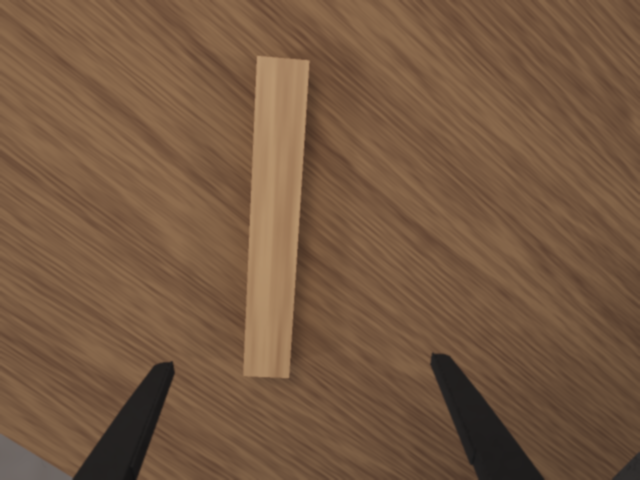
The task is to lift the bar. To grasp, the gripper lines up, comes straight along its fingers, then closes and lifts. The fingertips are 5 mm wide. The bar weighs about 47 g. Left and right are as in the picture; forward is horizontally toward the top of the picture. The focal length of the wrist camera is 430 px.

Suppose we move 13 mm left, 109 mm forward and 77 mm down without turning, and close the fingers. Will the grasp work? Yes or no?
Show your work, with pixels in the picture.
Open fingertips: (177, 46) and (360, 46)
Their height above the table: 37 mm
Way in: clear.
Between the pads: nothing. They close 65 mm to the side of it.
Answer: No

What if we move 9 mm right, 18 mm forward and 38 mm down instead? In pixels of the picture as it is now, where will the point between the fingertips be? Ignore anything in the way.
(327, 272)

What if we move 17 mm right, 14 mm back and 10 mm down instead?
(355, 386)

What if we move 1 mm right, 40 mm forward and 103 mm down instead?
(303, 200)

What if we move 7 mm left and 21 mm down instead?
(285, 334)

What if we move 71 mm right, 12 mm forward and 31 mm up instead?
(601, 369)

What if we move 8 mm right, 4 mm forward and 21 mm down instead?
(325, 323)

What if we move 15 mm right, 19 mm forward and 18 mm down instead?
(345, 284)

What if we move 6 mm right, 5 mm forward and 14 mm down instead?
(322, 329)
